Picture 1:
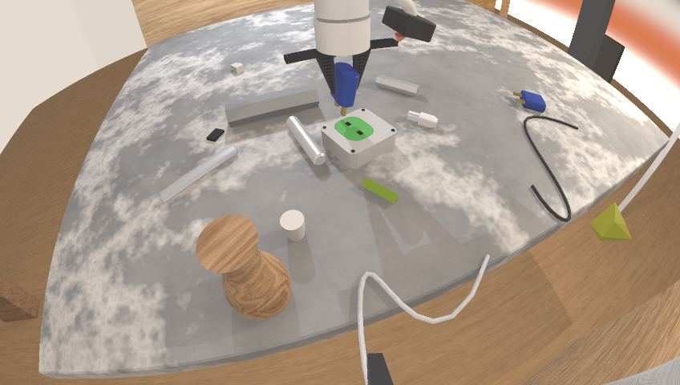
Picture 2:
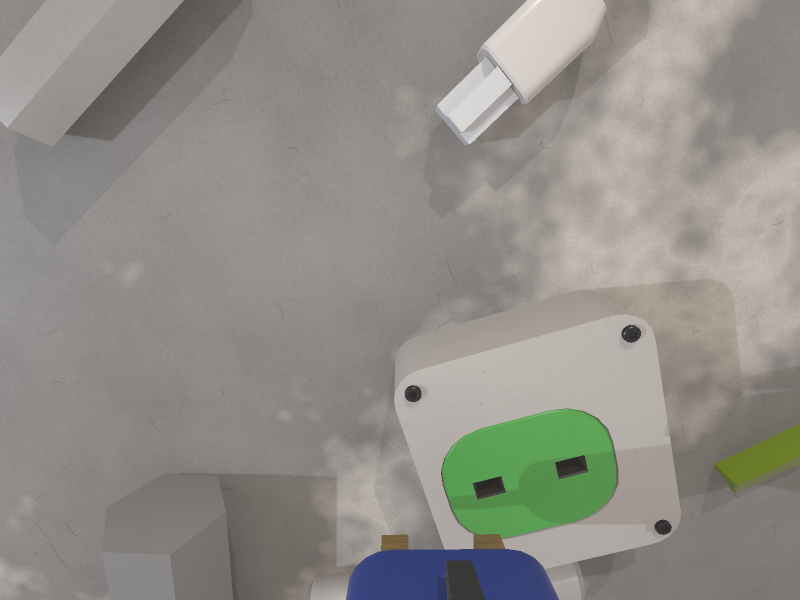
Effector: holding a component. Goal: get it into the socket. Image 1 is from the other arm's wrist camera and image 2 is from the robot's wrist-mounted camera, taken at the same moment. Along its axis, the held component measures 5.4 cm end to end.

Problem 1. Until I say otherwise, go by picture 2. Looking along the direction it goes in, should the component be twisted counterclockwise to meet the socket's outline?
Yes.
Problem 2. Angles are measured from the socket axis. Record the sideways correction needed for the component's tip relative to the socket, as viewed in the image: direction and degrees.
Right, 3°
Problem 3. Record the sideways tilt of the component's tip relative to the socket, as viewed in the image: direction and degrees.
Left, 3°
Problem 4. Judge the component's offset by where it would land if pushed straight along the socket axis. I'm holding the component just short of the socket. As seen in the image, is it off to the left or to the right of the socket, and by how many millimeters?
To the left, 26 mm
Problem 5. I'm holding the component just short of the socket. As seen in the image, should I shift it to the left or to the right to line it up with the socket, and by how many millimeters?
To the right, 26 mm
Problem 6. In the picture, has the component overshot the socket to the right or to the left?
It has overshot to the left.
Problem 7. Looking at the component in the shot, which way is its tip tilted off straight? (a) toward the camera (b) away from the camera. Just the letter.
b
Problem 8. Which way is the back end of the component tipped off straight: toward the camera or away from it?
The back end is tipped toward the camera.
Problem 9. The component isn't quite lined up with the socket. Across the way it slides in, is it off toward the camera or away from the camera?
away
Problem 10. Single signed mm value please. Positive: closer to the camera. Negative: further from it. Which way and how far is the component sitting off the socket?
-2
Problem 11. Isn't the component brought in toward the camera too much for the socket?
No
